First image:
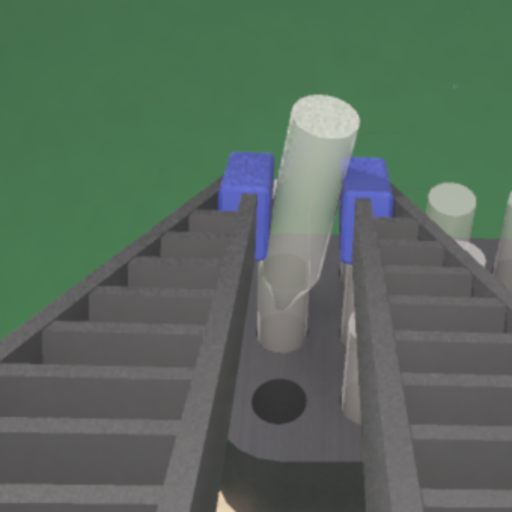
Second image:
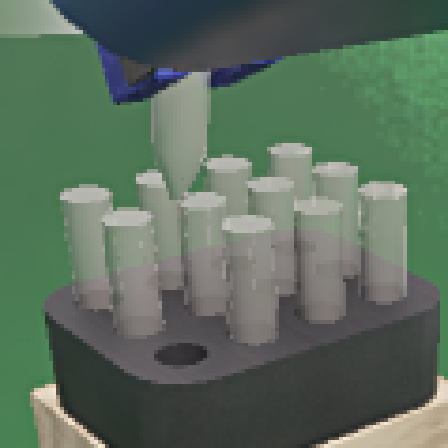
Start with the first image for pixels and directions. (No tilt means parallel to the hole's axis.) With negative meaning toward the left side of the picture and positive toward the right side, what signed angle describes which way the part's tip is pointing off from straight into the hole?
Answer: -8°
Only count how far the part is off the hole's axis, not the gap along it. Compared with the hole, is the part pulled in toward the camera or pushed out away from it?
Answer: Pulled in
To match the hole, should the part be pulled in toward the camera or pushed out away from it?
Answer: Pushed out
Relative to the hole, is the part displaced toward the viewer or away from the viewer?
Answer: Toward the viewer
